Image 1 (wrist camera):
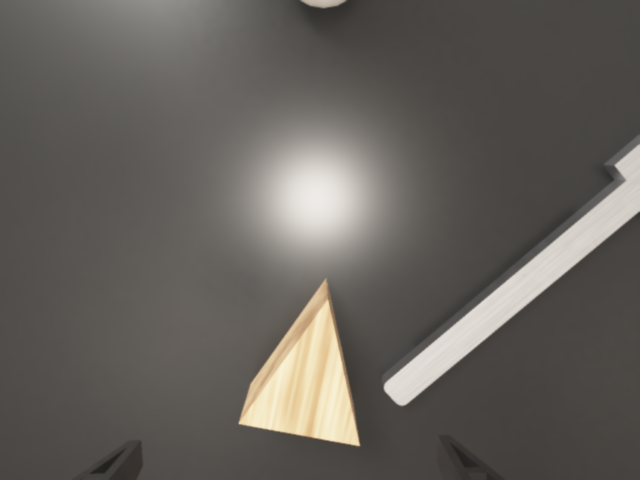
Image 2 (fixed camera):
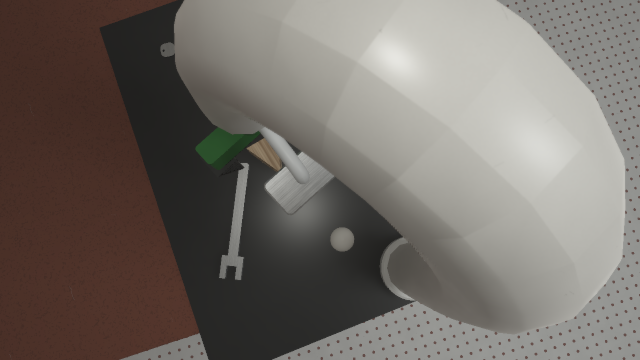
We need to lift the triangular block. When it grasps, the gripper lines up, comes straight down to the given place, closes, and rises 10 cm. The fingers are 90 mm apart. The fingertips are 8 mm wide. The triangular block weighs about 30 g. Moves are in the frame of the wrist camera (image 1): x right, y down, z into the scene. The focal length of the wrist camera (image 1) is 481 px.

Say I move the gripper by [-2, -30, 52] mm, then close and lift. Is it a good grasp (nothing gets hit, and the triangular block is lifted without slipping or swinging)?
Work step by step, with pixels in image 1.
Open fingertips: [183, 323] and [401, 320]
Their height above the table: 22 mm
Way in: clear.
The fingers overlap it by 13 mm from their tips.
Width at the pads: 14 mm
Once gripped, the pads press on it about 25° from head-on.
Weight: about 30 g
Center of mass: [309, 372], 25 mm horizontally from the middle of where it's gripped
The pads can hold that.
Answer: Yes

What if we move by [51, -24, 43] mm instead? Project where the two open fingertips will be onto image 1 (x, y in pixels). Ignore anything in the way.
[312, 343] and [539, 339]

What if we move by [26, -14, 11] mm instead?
[234, 395] and [508, 390]

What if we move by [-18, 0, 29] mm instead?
[121, 417] and [367, 413]

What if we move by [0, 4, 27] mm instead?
[169, 431] and [419, 427]

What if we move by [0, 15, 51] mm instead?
[187, 433] and [406, 430]
